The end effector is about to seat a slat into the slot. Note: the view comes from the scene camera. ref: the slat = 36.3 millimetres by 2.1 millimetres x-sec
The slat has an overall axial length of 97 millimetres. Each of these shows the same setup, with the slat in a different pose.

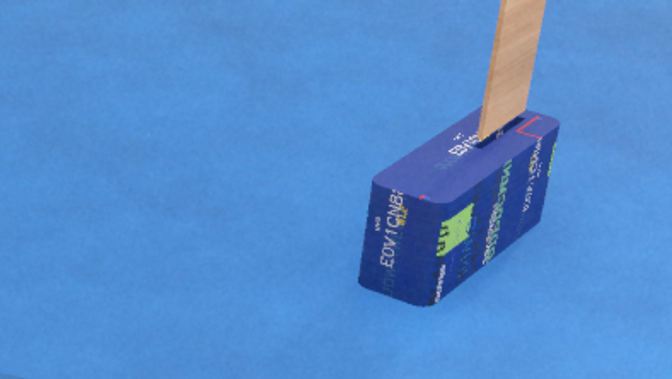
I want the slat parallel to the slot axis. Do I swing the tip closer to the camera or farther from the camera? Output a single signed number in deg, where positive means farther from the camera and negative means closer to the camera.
0

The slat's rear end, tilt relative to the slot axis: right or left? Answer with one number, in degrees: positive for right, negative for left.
0

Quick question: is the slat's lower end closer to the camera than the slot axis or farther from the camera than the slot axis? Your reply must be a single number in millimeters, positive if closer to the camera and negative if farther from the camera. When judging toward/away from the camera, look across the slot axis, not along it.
0.0
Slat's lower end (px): [501, 124]
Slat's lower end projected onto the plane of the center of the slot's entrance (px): [499, 132]
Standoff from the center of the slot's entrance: 3.1 mm

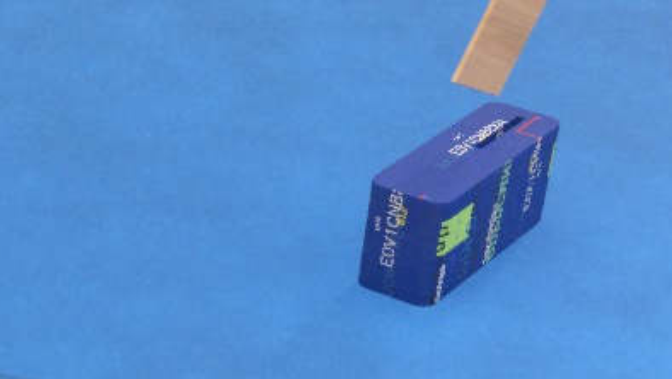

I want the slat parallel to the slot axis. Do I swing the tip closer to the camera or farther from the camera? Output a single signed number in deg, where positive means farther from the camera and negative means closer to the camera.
17

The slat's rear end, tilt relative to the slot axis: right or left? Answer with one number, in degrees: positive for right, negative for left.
17

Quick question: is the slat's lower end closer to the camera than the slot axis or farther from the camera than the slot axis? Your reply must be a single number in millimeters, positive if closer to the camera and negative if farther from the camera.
6.3
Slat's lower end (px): [474, 88]
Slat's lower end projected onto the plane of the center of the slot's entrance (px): [467, 134]
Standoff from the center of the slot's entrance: 17.9 mm

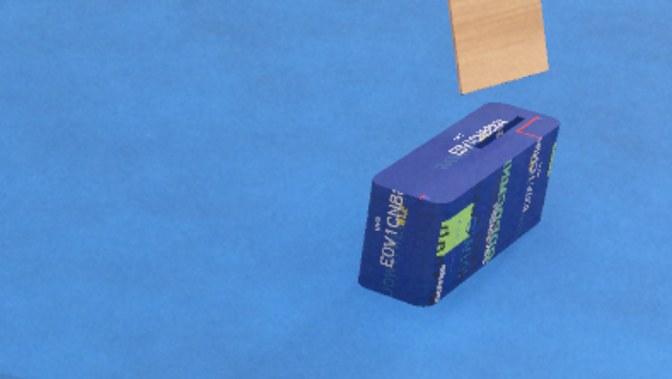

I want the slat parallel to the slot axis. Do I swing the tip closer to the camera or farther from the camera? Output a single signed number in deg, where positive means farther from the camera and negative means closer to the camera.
9

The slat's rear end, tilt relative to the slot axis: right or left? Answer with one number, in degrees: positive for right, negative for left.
-17

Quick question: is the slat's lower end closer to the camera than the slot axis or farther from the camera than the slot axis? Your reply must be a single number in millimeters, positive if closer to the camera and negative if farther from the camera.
-14.9
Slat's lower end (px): [504, 82]
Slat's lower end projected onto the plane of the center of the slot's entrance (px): [498, 116]
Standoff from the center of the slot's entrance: 13.8 mm

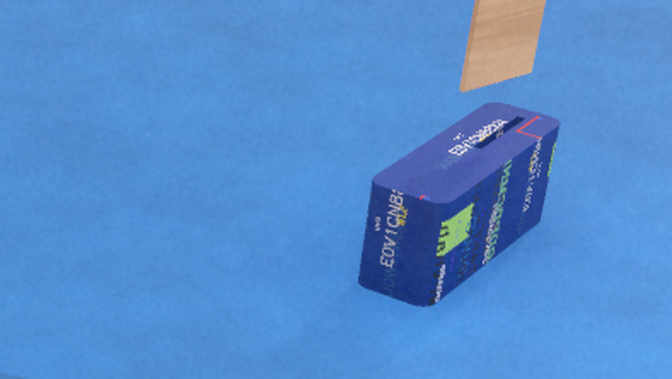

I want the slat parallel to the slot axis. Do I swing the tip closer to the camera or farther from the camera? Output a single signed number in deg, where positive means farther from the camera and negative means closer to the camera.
0

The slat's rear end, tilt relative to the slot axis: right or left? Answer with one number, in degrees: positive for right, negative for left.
0

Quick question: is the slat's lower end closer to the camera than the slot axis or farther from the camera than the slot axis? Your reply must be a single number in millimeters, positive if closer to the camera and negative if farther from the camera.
3.8
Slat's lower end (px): [495, 81]
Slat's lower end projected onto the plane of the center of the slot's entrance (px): [486, 134]
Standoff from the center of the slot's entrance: 20.6 mm

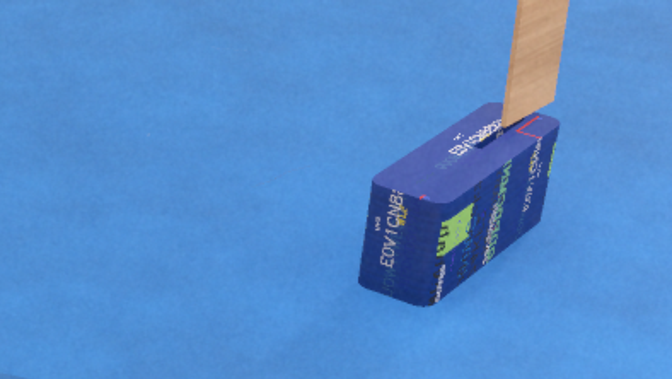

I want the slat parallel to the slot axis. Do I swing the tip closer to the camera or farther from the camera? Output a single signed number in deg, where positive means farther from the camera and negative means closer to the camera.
1

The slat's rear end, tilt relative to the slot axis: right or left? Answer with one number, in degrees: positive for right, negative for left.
-2

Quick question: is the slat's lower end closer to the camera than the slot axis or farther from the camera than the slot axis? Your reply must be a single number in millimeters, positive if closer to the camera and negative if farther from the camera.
-19.2
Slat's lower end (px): [527, 113]
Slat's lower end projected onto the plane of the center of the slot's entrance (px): [527, 116]
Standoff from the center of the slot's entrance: 1.1 mm

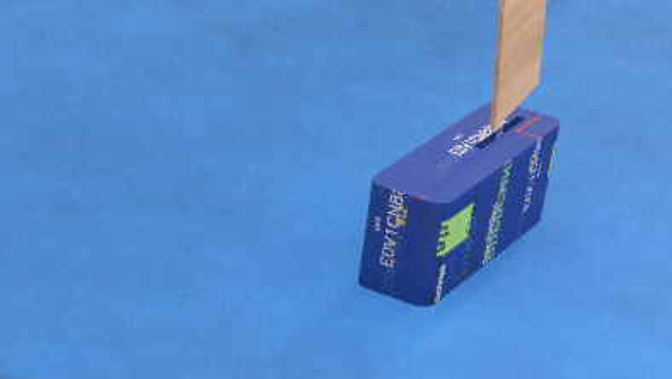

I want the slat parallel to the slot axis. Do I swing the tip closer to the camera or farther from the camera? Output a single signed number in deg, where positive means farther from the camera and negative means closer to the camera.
-11

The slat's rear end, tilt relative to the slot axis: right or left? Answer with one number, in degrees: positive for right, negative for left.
-5

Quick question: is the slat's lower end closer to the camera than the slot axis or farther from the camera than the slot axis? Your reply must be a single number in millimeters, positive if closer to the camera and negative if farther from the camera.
-10.0
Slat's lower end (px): [514, 106]
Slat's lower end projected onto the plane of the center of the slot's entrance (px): [511, 123]
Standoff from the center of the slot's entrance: 7.0 mm

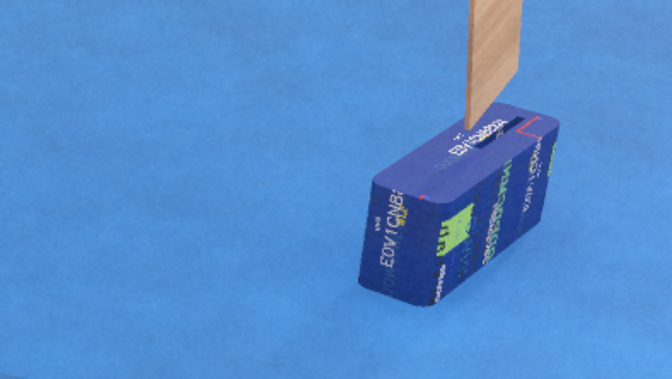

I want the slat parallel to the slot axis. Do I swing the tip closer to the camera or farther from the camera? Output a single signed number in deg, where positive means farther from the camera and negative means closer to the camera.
-20

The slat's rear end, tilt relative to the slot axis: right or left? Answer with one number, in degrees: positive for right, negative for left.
-5

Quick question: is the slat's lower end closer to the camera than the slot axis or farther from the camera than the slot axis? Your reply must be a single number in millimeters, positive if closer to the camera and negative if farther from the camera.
8.2
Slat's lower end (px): [491, 99]
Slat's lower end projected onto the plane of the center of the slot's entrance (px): [484, 138]
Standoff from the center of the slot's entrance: 15.3 mm

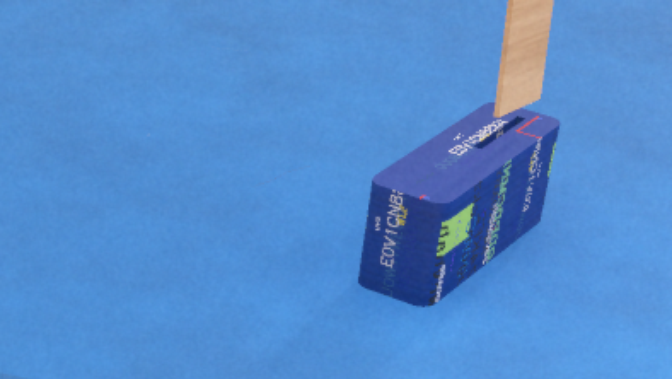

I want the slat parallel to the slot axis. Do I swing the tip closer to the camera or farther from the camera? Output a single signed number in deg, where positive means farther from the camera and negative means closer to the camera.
8

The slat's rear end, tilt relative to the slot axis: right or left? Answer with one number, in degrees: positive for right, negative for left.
-3

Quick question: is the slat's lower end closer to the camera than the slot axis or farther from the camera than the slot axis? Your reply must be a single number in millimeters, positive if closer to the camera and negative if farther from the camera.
3.7
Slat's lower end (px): [517, 107]
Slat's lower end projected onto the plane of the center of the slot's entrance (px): [511, 137]
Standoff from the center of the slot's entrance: 11.7 mm
